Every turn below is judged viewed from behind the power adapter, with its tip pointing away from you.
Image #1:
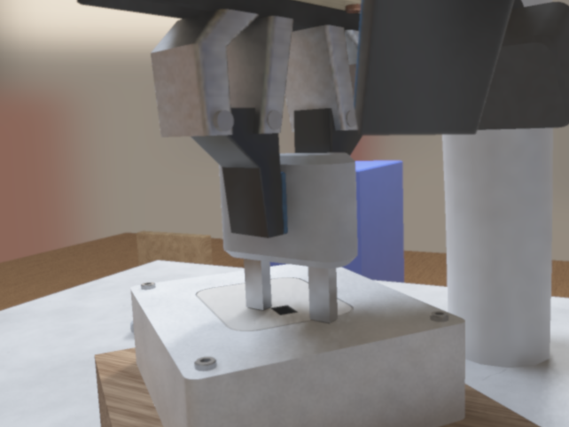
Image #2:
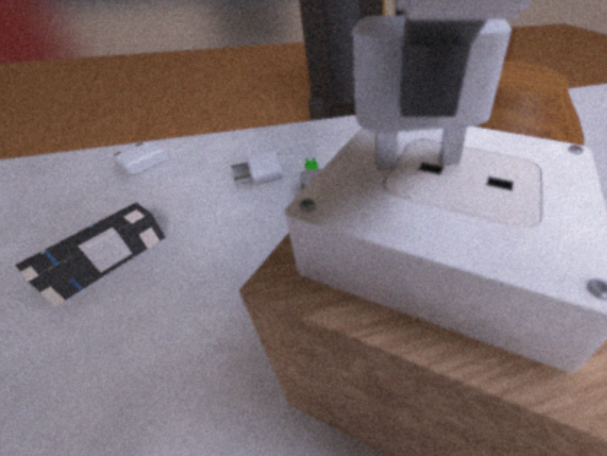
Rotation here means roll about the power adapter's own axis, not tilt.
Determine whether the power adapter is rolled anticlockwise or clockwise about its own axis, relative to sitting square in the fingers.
Anticlockwise
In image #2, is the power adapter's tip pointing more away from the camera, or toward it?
Away
